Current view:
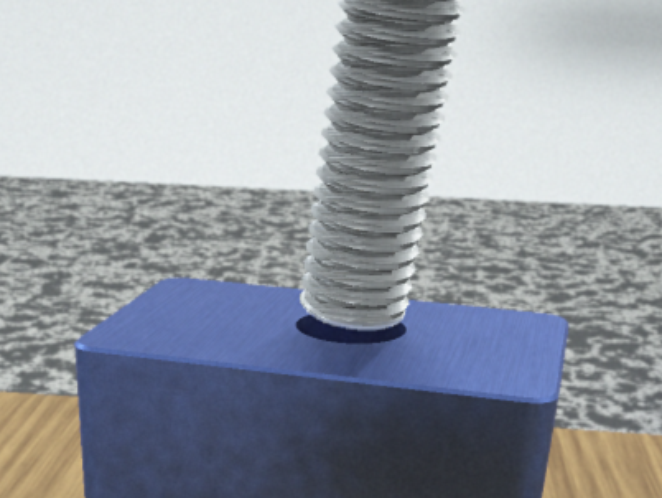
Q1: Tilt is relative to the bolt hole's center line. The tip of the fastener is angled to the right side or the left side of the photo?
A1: It is angled to the left side.
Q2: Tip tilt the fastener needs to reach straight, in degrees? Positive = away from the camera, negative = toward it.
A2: -7°
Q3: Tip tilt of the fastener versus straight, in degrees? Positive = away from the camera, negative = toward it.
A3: +7°
